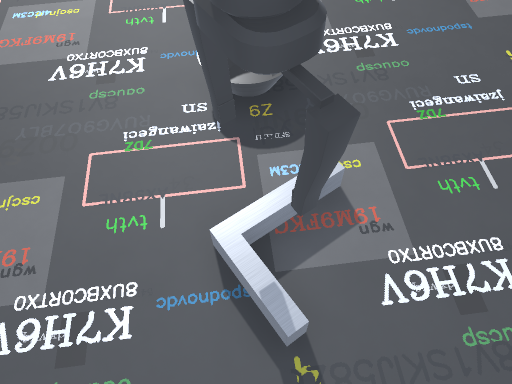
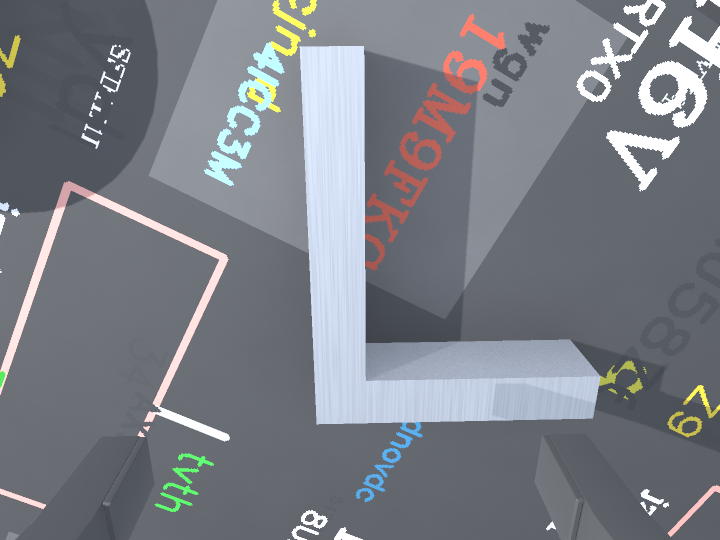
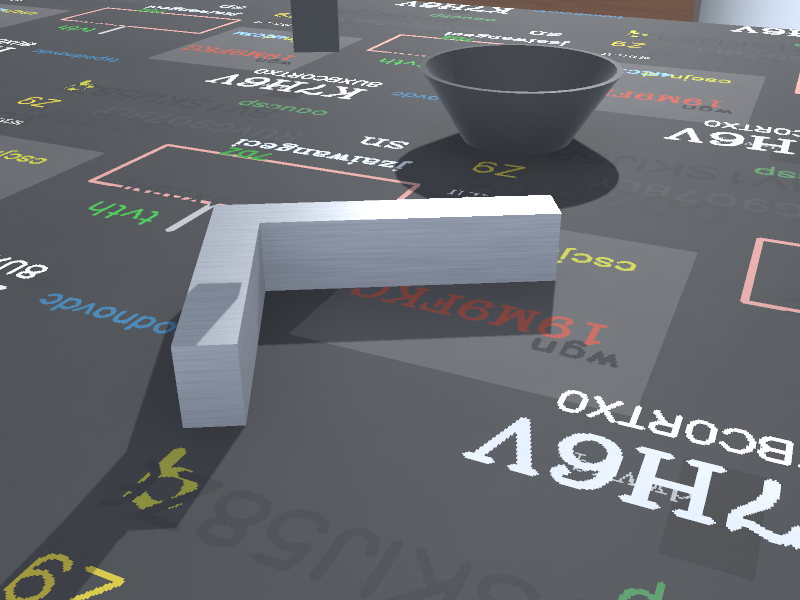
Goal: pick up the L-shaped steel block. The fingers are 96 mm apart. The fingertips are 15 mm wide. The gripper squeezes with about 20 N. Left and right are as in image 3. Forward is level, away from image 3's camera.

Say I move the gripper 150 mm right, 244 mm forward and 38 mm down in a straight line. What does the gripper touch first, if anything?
Nothing
